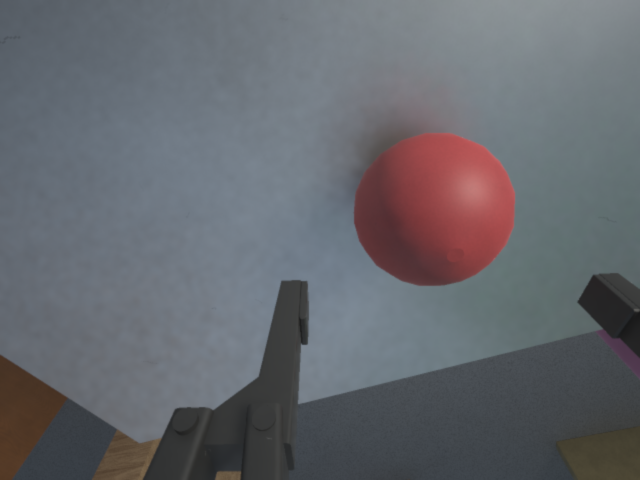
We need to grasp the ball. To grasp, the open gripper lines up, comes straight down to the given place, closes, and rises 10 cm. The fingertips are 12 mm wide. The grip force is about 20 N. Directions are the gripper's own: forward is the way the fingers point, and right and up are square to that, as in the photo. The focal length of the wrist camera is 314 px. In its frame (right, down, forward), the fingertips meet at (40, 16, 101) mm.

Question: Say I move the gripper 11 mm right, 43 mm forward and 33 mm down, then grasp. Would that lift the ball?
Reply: No
